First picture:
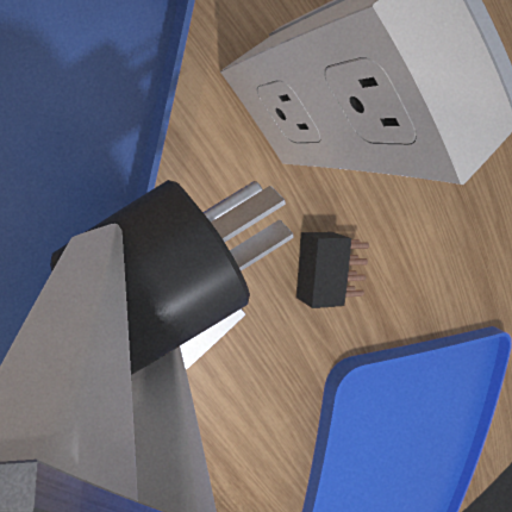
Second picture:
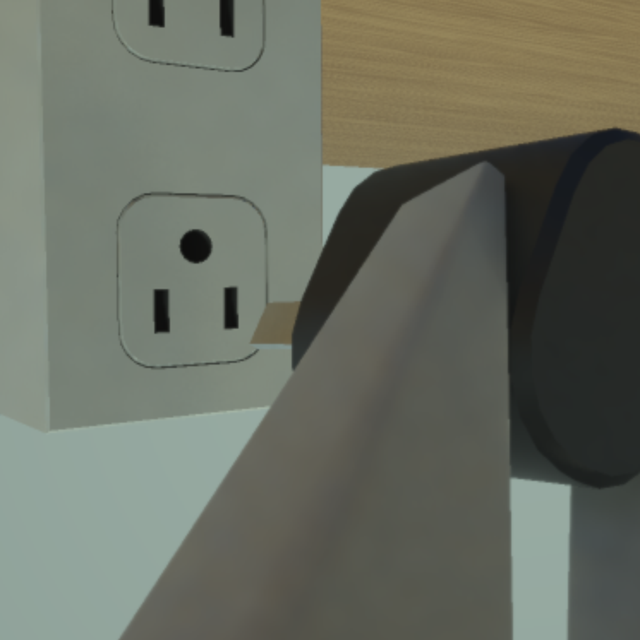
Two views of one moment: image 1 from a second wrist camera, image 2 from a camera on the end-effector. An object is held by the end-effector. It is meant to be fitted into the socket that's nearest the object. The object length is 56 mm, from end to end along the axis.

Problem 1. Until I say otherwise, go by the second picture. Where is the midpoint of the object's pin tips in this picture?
(309, 313)
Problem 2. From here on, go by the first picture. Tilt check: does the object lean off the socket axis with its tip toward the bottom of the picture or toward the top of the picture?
down
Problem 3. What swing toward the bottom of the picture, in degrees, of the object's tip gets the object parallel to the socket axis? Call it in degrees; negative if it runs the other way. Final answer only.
-7
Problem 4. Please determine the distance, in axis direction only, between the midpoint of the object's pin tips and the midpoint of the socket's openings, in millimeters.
42.9
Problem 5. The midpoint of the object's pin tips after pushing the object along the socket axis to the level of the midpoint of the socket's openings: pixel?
(380, 111)
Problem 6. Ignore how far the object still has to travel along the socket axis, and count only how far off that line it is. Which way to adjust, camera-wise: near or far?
Far.
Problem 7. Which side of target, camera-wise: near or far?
Near.
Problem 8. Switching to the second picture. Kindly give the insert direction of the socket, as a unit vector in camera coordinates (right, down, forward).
[-0.66, -0.05, 0.75]
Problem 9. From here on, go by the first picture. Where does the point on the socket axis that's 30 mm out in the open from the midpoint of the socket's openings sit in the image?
(296, 161)
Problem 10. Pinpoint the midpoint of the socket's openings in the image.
(368, 103)
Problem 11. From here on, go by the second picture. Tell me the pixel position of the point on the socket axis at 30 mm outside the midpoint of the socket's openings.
(282, 285)
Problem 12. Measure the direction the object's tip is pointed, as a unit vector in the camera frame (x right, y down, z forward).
[-0.73, 0.02, 0.69]
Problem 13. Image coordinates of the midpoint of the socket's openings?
(196, 280)
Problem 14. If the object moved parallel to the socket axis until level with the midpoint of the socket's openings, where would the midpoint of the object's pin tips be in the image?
(181, 300)
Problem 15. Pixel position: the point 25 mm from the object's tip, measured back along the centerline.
(428, 310)
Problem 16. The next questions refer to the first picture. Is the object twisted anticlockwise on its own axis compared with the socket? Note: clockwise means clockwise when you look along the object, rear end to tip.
no
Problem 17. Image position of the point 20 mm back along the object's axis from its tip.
(206, 240)
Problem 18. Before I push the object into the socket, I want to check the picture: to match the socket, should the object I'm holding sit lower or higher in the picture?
higher
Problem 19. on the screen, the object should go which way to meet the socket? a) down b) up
b
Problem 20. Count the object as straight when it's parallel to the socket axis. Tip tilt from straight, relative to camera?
2° toward the camera.
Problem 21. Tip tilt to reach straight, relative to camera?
2° away from the camera.
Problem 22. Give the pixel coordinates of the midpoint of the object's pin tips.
(272, 200)
